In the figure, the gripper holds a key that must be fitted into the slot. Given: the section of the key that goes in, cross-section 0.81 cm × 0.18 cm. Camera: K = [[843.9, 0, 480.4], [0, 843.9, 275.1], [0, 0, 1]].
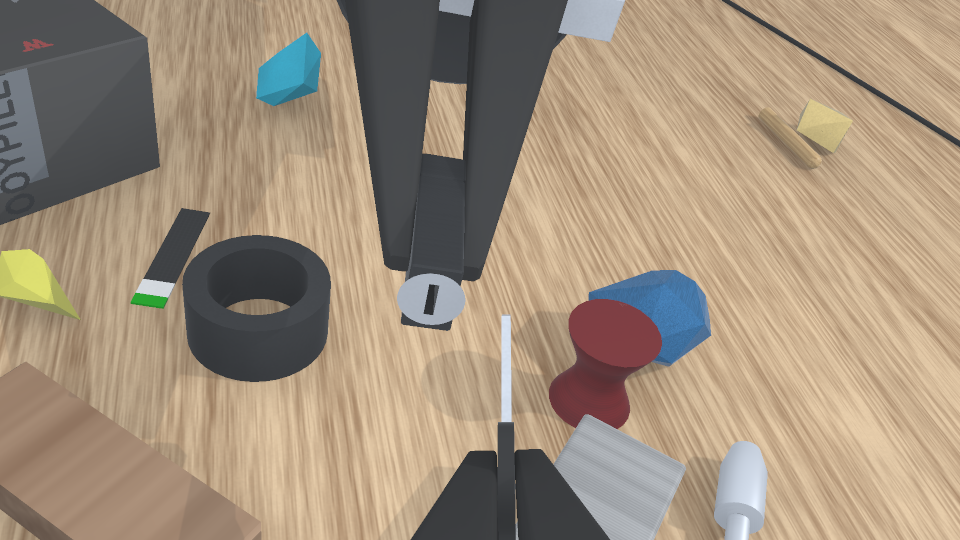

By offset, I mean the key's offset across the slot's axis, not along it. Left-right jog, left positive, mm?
15.6 mm

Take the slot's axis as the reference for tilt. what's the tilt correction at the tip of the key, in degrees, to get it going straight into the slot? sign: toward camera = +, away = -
-4.5°

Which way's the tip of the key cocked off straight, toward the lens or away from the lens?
Toward

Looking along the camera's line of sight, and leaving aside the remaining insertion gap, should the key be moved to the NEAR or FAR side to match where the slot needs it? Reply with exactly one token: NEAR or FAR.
NEAR

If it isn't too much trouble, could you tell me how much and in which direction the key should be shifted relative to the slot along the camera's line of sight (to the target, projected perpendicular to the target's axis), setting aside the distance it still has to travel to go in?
4.5 mm toward the camera

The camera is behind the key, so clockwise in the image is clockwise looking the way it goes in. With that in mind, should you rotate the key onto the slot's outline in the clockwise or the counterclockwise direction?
Rotate it in the clockwise direction.

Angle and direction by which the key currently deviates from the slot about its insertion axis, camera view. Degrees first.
13.2° counterclockwise
